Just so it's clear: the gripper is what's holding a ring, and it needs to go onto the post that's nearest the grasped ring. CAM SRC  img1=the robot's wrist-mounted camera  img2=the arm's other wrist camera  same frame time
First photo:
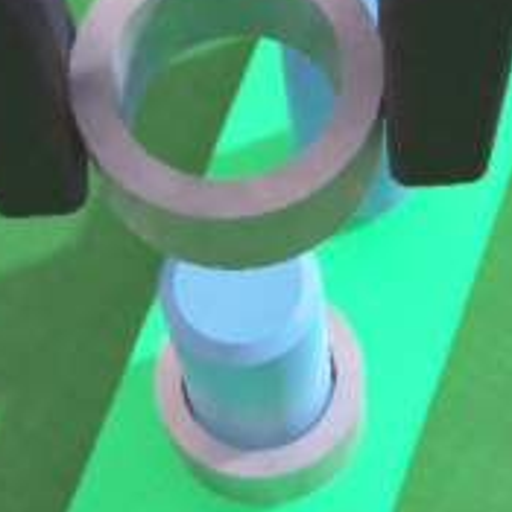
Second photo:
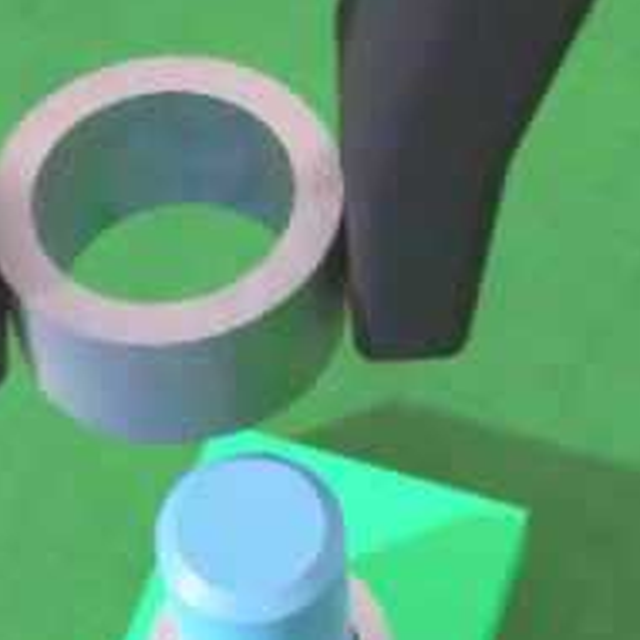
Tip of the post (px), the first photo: (238, 282)
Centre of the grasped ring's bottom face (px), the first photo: (237, 134)
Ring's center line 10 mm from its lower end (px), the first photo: (229, 90)
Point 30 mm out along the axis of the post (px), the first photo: (214, 169)
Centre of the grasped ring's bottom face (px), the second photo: (181, 303)
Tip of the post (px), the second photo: (249, 526)
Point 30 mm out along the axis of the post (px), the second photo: (227, 370)
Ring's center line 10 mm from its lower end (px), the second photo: (168, 227)
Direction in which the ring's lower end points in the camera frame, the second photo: [0.08, 0.48, 0.87]
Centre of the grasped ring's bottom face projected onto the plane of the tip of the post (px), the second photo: (218, 518)
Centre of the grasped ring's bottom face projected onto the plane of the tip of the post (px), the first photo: (265, 289)
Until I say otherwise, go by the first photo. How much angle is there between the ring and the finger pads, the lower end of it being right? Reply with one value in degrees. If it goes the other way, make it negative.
-1
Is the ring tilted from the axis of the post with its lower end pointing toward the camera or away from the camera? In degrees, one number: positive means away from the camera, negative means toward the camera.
4
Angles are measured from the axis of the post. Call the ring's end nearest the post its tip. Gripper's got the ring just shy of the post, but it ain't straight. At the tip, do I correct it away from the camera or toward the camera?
Toward
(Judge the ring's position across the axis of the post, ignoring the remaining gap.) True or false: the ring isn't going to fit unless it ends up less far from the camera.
False
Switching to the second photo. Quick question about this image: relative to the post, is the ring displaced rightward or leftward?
It's displaced leftward.
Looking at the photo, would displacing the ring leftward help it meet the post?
No
